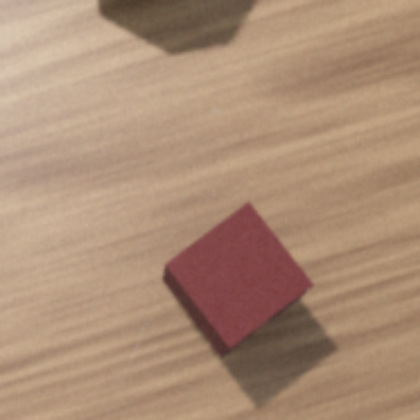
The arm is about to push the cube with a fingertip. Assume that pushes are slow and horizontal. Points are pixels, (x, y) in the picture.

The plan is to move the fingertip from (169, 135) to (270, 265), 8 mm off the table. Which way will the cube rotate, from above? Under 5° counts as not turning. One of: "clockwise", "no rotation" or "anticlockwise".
clockwise
